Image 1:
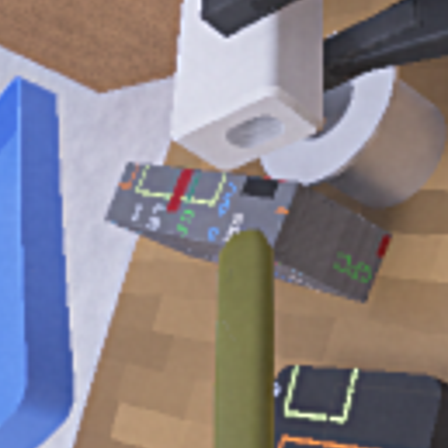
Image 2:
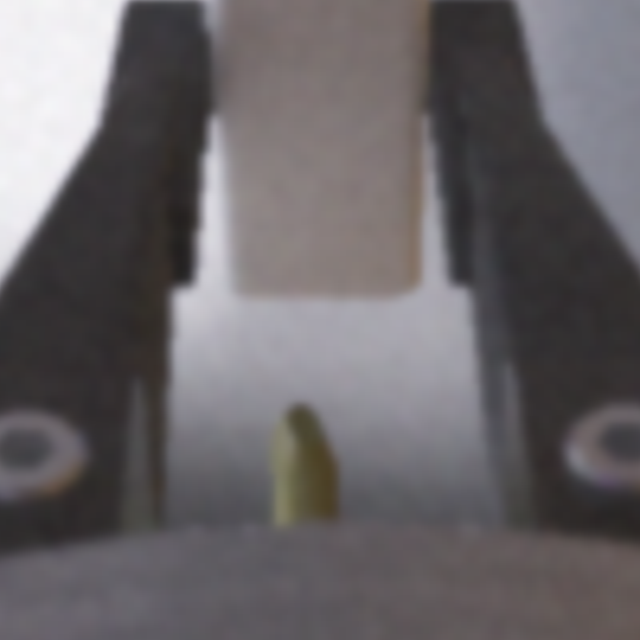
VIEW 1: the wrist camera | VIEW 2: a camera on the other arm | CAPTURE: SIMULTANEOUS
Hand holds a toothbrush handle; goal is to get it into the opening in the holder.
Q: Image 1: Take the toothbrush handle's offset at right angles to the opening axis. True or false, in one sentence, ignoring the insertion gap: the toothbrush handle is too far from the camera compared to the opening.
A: False, it is not too far from the camera.
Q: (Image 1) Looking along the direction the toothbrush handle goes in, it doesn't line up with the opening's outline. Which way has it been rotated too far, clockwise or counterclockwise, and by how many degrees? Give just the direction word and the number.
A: clockwise 16.3
